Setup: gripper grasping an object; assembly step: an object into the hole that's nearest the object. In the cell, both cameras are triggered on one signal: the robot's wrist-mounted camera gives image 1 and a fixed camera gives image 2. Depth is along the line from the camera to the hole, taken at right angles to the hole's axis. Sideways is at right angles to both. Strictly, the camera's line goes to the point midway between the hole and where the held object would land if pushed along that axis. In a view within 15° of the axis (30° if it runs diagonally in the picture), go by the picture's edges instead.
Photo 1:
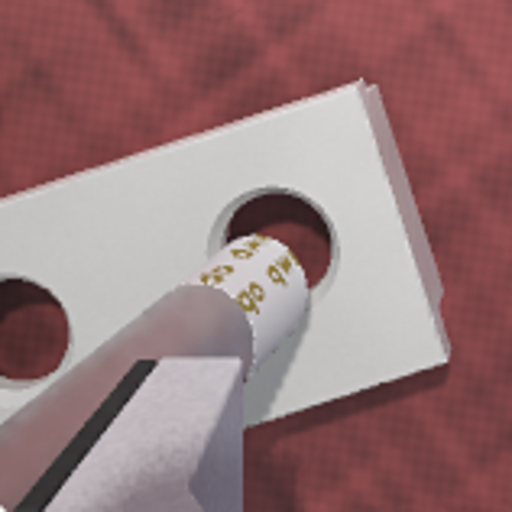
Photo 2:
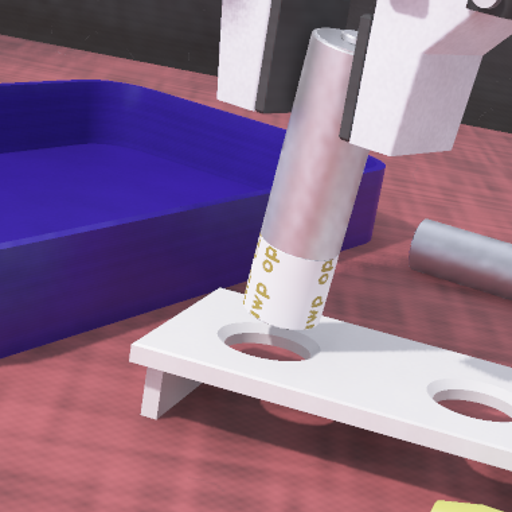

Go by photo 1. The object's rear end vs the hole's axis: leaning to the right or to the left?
left

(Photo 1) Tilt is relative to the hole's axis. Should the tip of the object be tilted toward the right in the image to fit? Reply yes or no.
no

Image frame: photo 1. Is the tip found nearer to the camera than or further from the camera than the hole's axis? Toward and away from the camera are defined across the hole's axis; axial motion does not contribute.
further

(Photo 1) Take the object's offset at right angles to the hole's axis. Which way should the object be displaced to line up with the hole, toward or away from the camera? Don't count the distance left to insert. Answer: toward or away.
toward
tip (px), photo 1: (258, 288)
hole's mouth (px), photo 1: (273, 253)
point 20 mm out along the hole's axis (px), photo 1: (212, 337)
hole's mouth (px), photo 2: (269, 341)
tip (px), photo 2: (281, 311)
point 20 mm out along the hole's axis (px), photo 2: (287, 234)
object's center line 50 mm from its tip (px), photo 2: (355, 42)
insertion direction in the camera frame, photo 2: [-0.20, 0.91, 0.36]
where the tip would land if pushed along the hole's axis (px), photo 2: (276, 339)
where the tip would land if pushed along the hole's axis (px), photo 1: (272, 268)
